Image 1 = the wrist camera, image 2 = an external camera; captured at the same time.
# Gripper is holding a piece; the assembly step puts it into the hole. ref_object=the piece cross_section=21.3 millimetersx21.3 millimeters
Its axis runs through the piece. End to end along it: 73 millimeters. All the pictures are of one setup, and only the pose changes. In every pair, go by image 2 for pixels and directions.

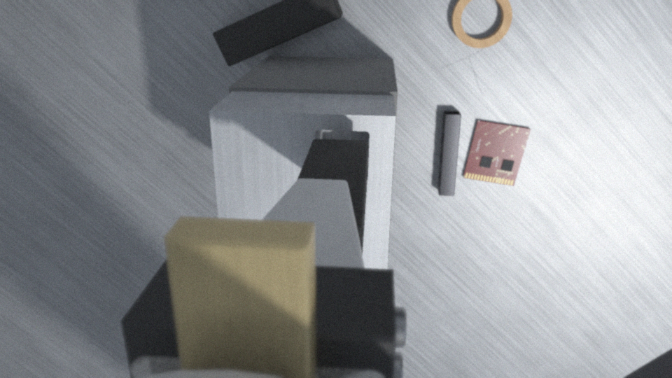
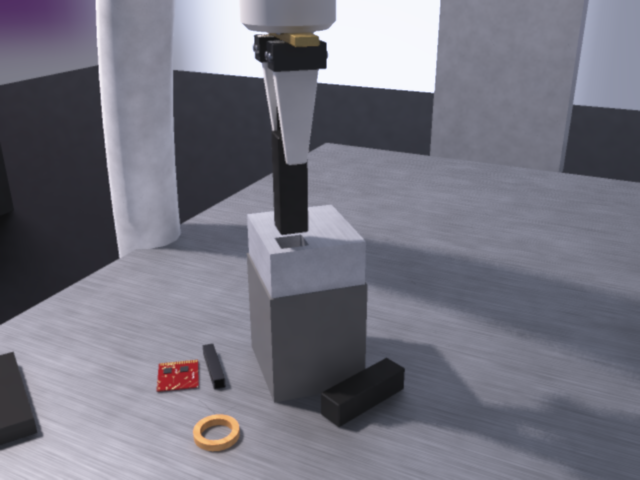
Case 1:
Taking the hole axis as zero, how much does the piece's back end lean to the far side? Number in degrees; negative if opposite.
0
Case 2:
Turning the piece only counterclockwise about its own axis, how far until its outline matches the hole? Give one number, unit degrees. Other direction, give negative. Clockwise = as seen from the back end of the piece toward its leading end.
0
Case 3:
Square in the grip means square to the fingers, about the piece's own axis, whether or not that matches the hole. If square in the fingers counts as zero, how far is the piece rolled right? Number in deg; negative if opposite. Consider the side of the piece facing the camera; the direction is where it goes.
0
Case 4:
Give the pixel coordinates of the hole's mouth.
(291, 241)

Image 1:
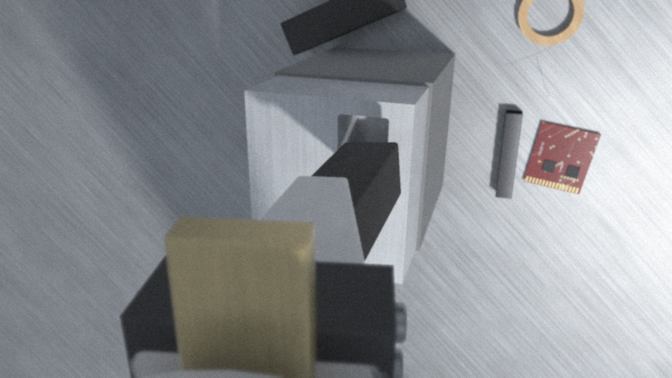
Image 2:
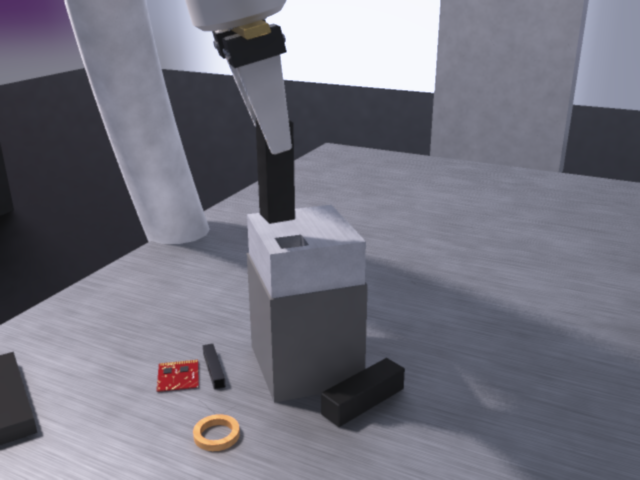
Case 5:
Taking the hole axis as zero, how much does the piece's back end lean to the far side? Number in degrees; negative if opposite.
0
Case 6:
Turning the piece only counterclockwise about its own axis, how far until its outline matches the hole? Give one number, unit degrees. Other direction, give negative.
-7
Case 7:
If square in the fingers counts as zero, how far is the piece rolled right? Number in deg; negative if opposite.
+7
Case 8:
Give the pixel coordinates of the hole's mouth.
(291, 241)

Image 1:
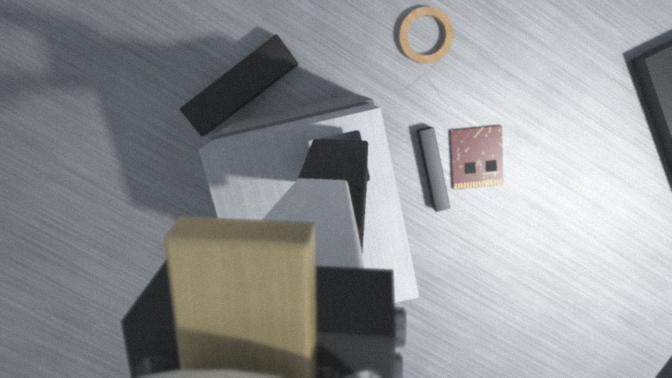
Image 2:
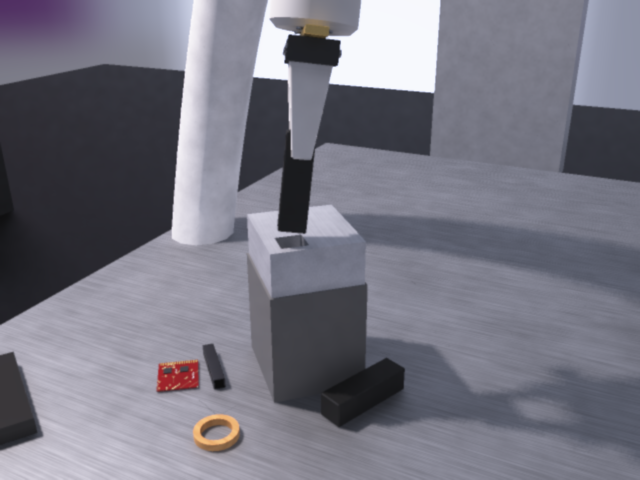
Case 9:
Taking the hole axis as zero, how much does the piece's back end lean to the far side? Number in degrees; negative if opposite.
+11
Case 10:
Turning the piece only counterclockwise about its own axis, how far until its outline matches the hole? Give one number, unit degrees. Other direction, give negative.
+13
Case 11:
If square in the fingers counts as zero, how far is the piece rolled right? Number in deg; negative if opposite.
0
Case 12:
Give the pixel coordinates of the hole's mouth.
(291, 241)
